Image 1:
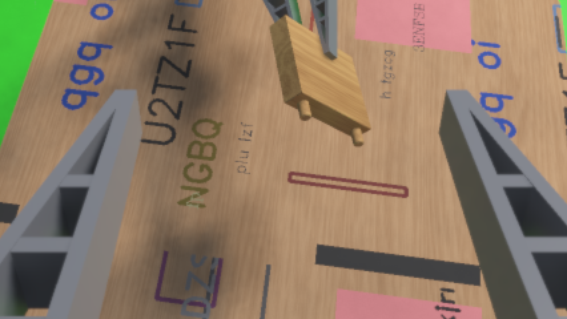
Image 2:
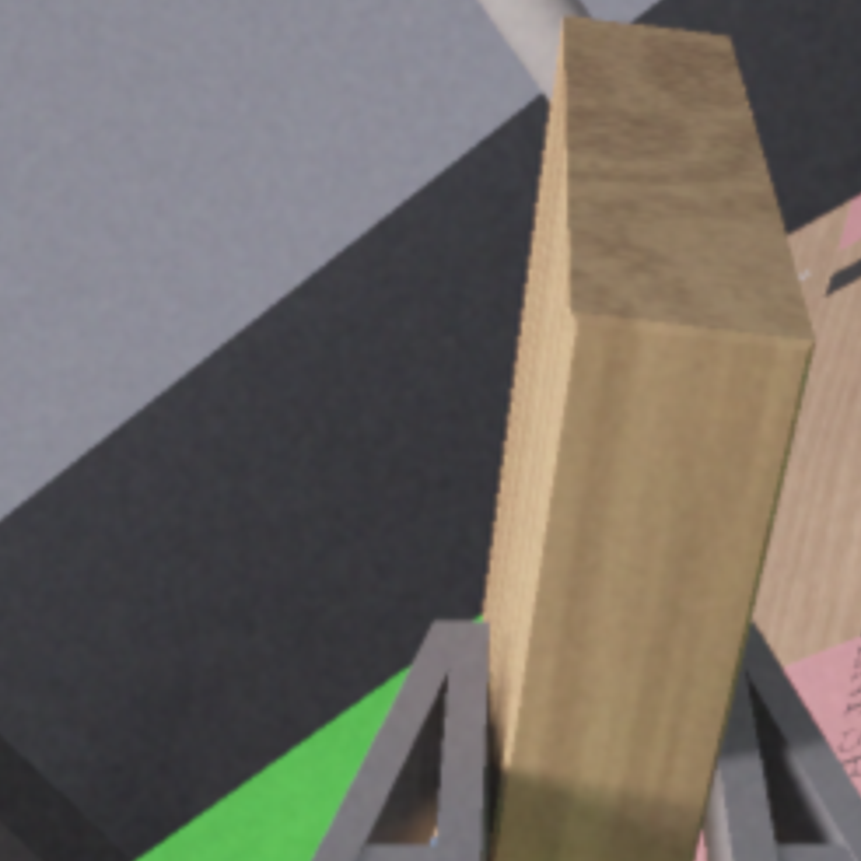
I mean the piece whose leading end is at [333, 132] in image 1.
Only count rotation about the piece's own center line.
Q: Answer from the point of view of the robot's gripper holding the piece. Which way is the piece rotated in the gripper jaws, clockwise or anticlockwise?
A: Clockwise
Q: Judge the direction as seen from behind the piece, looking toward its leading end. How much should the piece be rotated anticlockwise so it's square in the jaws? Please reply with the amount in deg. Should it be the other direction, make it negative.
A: +7
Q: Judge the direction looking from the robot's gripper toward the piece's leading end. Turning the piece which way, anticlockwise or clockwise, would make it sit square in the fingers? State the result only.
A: Anticlockwise
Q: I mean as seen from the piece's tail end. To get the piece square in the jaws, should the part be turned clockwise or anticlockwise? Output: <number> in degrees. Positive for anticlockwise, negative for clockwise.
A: +7
